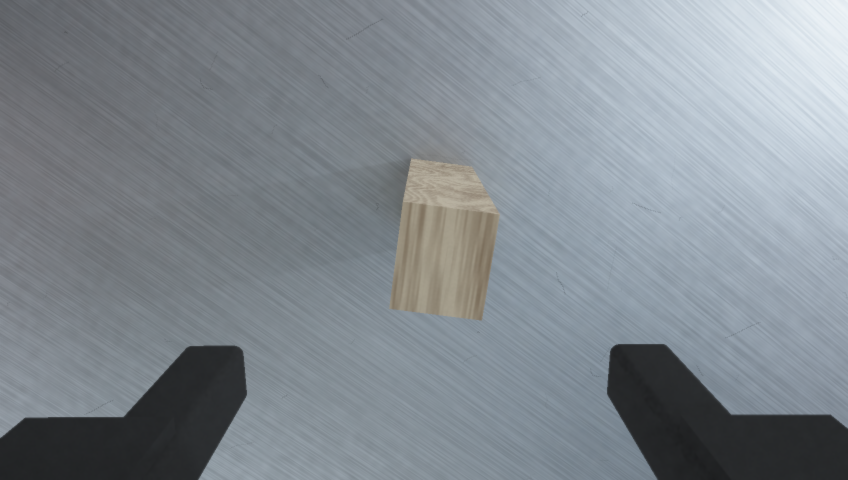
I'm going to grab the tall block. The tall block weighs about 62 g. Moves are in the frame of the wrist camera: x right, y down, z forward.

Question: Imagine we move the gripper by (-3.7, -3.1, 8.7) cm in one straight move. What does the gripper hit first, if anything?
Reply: The tall block
